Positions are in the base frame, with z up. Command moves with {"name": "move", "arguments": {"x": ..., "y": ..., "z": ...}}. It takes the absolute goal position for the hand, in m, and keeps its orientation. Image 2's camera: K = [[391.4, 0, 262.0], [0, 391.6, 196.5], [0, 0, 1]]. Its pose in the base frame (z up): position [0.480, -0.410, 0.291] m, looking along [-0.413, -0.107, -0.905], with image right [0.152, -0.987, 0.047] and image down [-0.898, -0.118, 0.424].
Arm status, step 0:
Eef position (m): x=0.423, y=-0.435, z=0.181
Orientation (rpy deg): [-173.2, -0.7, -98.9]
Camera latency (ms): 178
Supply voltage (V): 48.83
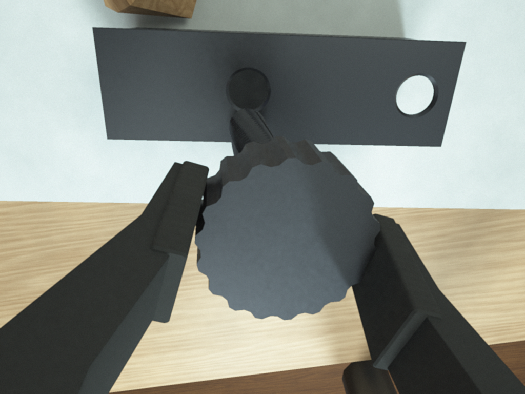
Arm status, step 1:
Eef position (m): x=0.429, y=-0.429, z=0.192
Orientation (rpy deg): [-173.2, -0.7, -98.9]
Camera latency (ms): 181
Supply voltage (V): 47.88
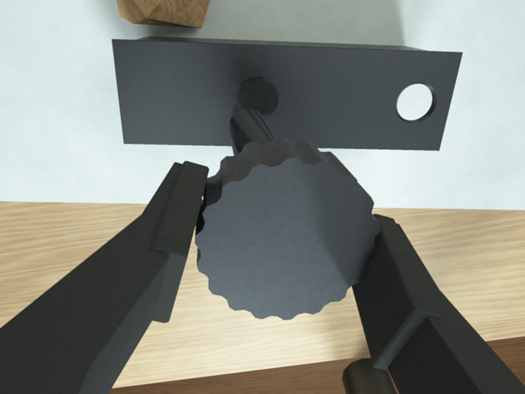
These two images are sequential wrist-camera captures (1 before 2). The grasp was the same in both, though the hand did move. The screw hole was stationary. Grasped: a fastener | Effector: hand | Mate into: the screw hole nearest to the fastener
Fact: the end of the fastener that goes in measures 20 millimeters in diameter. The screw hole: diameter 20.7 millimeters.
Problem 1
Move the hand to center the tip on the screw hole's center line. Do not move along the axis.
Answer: {"name": "move", "arguments": {"x": 0.442, "y": -0.433, "z": 0.192}}
